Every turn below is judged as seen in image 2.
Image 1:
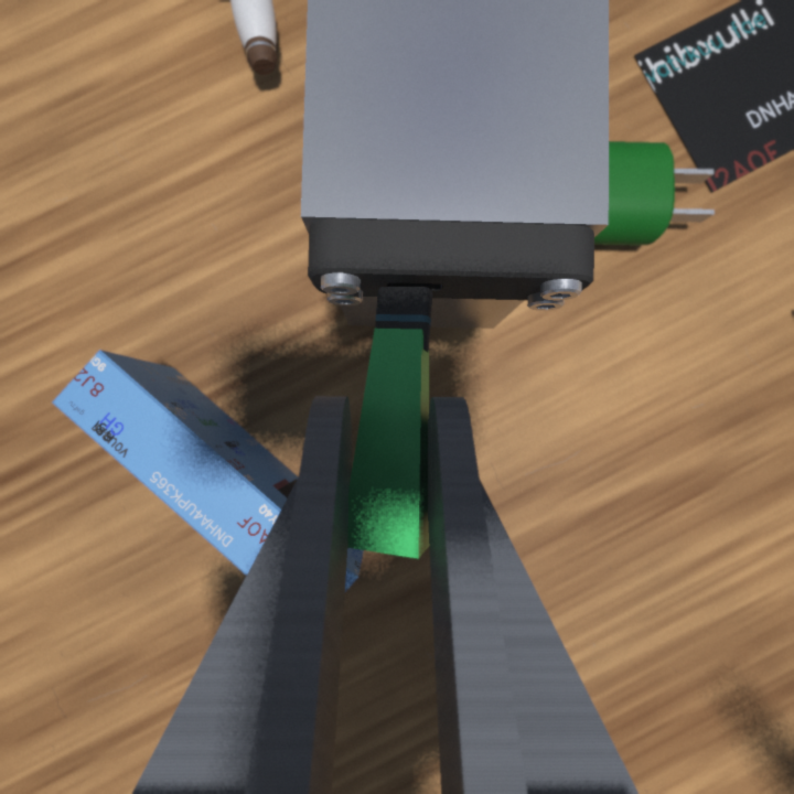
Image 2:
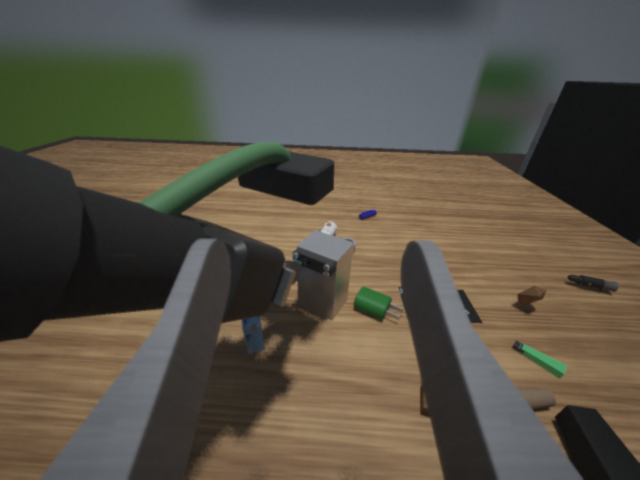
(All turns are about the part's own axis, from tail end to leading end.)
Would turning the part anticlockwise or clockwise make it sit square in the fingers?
Clockwise
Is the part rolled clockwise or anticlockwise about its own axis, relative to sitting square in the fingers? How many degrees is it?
16 deg anticlockwise
